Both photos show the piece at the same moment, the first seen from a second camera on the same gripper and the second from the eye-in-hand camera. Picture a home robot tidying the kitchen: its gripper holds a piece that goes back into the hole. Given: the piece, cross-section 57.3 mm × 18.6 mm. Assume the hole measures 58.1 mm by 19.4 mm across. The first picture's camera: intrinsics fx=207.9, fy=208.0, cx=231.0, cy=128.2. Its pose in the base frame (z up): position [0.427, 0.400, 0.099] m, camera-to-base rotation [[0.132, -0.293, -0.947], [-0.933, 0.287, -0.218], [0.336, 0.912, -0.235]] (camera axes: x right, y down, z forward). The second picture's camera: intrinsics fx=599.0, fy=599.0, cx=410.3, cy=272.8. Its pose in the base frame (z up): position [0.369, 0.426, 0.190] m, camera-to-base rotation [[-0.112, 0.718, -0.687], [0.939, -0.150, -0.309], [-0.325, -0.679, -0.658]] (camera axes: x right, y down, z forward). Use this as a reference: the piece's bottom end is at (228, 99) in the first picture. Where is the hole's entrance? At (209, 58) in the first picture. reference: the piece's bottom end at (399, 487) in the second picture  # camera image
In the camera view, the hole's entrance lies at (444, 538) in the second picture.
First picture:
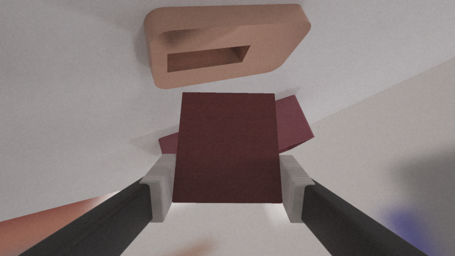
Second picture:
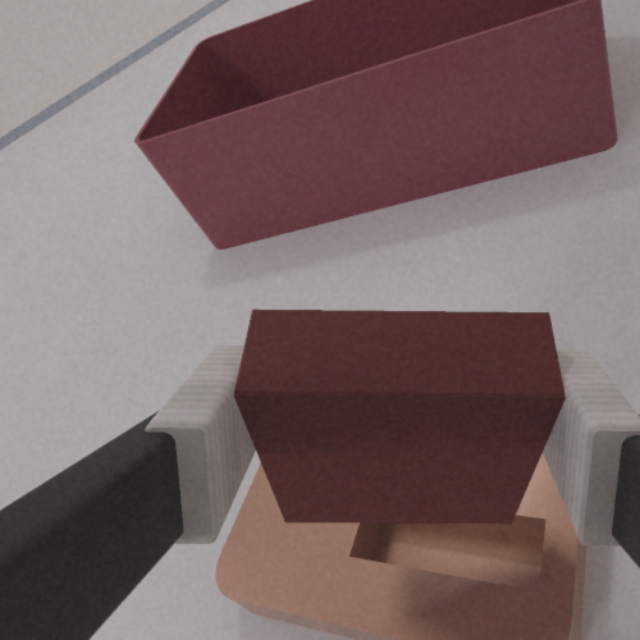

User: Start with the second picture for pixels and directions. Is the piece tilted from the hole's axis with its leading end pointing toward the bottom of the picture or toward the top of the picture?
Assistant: Up
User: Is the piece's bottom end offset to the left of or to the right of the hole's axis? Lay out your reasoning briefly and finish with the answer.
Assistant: Leading end at (399, 487), hole at (444, 538)
Gap along the axis ≈ 32.5 mm
Pushed straight in, it lands at (436, 535)
Its miss has a component of 8.4 px to the left
Scale that way ≈ 3.24 px/mm
Offset = 8.4 / 3.24 = 2.6 mm
Answer: Left
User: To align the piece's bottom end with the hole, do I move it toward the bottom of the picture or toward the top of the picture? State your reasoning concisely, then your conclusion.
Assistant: Leading end at (399, 487), hole at (444, 538)
Gap along the axis ≈ 32.5 mm
Pushed straight in, it lands at (436, 535)
Its miss has a component of 3.6 px toward the top of the picture
Scale that way ≈ 3.4 px/mm
Offset = 3.6 / 3.4 = 1.1 mm
Answer: Down
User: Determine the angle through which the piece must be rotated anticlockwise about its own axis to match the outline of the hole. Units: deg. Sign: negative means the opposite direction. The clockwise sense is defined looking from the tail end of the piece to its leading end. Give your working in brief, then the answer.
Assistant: Across its leading end, its midline runs from (292, 487) to (505, 488)
Matched to the hole, that would run from (299, 460) to (504, 516)
So it's rolled about 15° anticlockwise
Answer: -15
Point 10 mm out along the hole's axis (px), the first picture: (214, 70)
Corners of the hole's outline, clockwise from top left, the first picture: (167, 54), (250, 45), (241, 62), (167, 72)
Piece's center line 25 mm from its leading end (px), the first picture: (228, 135)
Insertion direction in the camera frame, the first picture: [-0.34, -0.91, 0.24]
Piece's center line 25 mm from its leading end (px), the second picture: (399, 446)
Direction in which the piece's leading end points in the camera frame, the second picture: [-0.02, 0.66, 0.75]
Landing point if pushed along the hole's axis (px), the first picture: (213, 58)
